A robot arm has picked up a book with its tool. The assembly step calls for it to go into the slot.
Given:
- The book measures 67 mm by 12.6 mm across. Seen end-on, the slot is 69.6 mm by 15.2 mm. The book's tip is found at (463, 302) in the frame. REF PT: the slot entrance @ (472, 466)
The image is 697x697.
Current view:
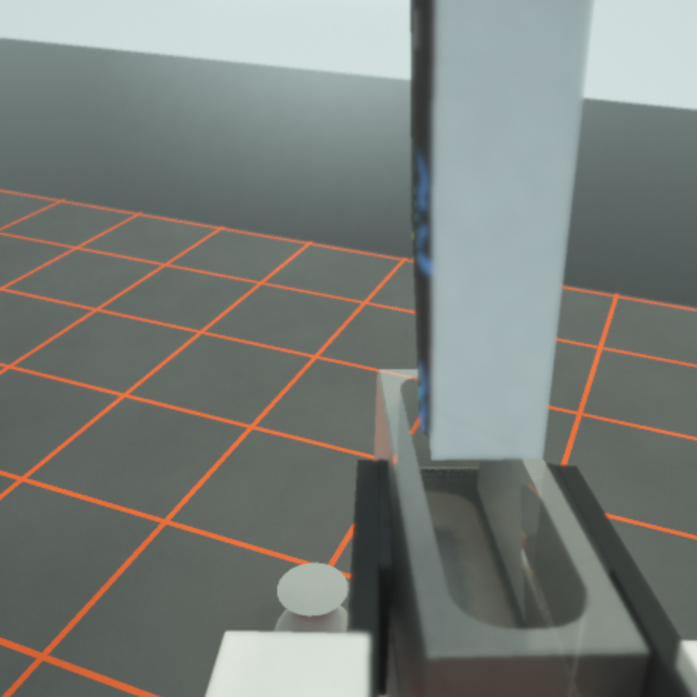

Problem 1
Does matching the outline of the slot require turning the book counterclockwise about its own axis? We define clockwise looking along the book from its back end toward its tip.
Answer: Yes
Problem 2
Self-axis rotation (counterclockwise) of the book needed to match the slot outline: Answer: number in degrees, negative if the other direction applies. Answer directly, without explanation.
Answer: 5
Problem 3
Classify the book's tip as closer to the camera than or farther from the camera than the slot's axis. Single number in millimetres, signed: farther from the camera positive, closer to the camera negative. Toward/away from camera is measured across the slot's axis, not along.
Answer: 2.1
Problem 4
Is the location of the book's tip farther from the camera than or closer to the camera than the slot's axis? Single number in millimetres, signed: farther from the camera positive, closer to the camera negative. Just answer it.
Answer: 2.1
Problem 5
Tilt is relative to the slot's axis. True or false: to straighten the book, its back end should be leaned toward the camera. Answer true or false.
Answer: false
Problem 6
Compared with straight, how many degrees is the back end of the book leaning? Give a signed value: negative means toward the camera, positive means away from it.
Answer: -10°
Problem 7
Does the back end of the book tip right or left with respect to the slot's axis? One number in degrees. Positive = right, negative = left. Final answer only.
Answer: -2
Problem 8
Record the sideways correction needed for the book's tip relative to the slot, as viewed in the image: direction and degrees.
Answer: Left, 2°
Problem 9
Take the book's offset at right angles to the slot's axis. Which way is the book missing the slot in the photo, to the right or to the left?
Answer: It's missing it to the left.
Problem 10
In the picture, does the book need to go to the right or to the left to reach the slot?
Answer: It needs to go to the right.
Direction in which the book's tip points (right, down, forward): [0.03, 0.82, 0.57]
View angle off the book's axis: 64 degrees
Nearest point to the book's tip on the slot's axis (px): (487, 309)
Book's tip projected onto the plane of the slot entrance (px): (450, 457)
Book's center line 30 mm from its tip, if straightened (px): (484, 49)
